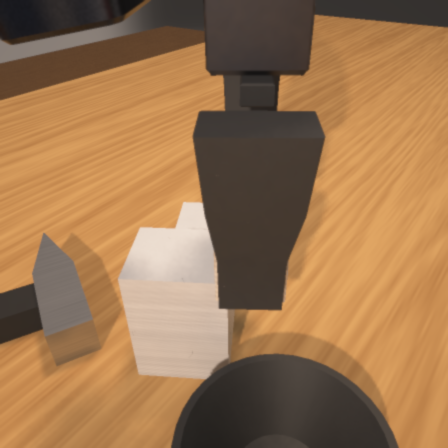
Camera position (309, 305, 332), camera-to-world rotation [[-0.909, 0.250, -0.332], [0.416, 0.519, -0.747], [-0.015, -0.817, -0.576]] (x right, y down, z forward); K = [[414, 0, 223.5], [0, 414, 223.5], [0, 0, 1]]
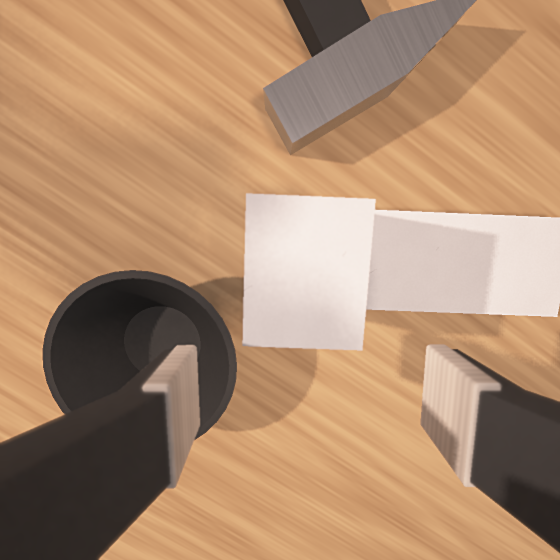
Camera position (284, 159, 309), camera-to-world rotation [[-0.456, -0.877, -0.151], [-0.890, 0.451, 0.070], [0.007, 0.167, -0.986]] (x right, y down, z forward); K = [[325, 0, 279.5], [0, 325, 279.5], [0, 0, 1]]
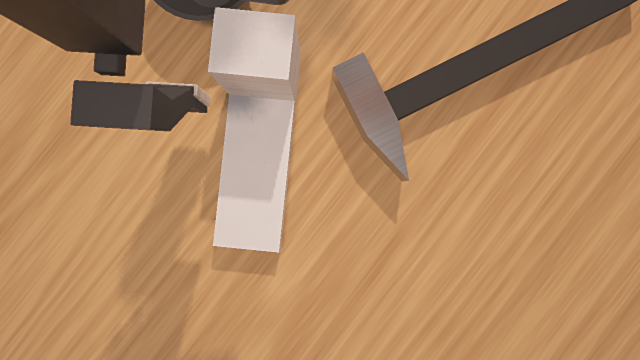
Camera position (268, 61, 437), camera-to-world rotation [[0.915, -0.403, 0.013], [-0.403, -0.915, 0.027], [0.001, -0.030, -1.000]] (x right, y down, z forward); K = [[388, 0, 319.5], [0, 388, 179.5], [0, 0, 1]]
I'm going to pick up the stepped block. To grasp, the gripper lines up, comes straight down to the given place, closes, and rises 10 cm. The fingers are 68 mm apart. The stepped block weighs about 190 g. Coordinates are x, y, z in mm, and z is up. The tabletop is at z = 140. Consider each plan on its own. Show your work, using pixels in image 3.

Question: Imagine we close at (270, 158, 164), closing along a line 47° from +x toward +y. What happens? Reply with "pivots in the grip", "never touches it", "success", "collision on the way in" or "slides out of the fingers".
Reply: Open fingertips: (251, 110) and (283, 20)
Their height above the table: 24 mm
Way in: clear.
The fingers overlap it by 45 mm from their tips.
Width at the pads: 45 mm
Once gripped, the pads press on it head-on.
Weight: about 190 g
Center of mass: (258, 106), 28 mm horizontally from the middle of where it's gripped
The pads can hold that.
Answer: success

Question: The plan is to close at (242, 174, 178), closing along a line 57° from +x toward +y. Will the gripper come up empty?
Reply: Open fingertips: (207, 103) and (225, 4)
Their height above the table: 38 mm
Way in: clear.
The fingers overlap it by 31 mm from their tips.
Width at the pads: 38 mm
Once gripped, the pads press on it head-on.
Weight: about 190 g
Center of mass: (258, 106), 37 mm horizontally from the middle of where it's gripped
The pads can hold that.
Answer: No

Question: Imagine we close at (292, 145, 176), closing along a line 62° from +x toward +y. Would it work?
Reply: Open fingertips: (298, 113) and (306, 14)
Their height above the table: 36 mm
Way in: clear.
The fingers overlap it by 33 mm from their tips.
Width at the pads: 38 mm
Once gripped, the pads press on it head-on.
Weight: about 190 g
Center of mass: (258, 106), 37 mm horizontally from the middle of where it's gripped
The pads can hold that.
Answer: Yes

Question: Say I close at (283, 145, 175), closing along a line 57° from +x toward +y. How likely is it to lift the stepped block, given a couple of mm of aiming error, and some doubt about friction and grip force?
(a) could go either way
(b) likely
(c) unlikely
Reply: Open fingertips: (281, 119) and (298, 22)
Their height above the table: 35 mm
Way in: clear.
The fingers overlap it by 34 mm from their tips.
Width at the pads: 39 mm
Once gripped, the pads press on it head-on.
Weight: about 190 g
Center of mass: (258, 106), 34 mm horizontally from the middle of where it's gripped
The pads can hold that.
Answer: b
